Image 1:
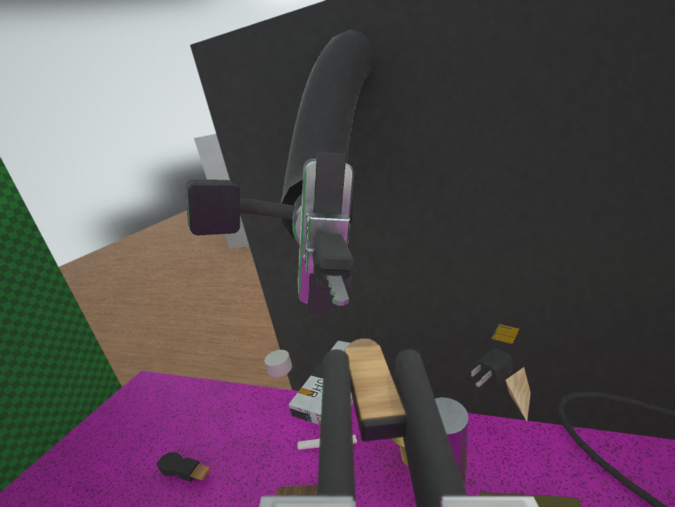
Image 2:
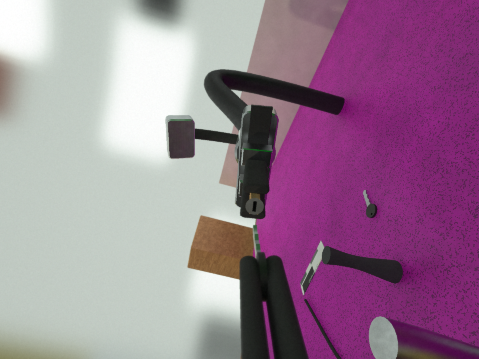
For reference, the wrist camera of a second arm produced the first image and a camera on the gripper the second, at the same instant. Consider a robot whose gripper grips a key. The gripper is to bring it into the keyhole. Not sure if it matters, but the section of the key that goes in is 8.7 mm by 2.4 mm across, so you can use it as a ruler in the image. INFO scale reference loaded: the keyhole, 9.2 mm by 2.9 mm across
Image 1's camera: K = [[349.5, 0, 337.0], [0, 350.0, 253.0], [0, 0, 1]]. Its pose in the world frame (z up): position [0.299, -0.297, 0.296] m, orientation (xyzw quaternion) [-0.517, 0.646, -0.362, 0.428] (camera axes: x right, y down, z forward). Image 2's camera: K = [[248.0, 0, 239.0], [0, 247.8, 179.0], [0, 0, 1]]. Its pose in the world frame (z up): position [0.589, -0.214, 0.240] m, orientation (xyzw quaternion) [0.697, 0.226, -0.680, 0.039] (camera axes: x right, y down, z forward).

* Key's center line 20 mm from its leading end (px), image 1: [336, 286]
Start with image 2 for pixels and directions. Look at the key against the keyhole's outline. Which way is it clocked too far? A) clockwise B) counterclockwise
B
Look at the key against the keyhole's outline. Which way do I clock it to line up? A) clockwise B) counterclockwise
A
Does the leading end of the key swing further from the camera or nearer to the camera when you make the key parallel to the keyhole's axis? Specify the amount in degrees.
1° further
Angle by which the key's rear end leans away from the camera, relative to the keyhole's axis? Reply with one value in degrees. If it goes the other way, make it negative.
1
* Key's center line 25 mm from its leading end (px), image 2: [258, 251]
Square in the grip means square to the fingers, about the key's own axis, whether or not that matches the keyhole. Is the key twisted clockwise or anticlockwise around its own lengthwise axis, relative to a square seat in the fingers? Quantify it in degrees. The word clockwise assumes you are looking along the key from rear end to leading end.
0°
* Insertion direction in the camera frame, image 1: [0.13, 0.38, -0.92]
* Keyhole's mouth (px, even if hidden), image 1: [362, 354]
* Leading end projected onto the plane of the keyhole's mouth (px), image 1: [354, 353]
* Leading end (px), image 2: [254, 227]
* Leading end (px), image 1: [340, 303]
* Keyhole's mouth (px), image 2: [254, 206]
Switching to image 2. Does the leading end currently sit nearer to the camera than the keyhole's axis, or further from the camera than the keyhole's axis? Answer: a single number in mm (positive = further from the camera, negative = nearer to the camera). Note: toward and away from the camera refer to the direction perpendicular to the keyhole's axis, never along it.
-3.2
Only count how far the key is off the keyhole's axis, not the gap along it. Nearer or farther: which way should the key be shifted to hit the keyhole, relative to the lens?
Farther
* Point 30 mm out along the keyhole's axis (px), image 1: [349, 313]
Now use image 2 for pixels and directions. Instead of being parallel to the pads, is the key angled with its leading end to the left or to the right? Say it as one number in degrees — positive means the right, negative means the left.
0
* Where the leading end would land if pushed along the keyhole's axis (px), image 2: [254, 203]
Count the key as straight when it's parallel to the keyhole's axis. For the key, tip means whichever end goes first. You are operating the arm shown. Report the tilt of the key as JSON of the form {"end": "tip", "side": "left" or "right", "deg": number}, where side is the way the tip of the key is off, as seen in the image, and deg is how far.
{"end": "tip", "side": "left", "deg": 4}
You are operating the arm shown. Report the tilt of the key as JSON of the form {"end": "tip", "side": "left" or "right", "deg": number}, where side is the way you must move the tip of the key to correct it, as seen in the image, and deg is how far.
{"end": "tip", "side": "right", "deg": 4}
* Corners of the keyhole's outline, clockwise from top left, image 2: [253, 201], [257, 201], [255, 211], [252, 211]
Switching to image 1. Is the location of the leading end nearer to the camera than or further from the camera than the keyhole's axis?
Nearer
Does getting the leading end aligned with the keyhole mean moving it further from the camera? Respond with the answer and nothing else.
Yes
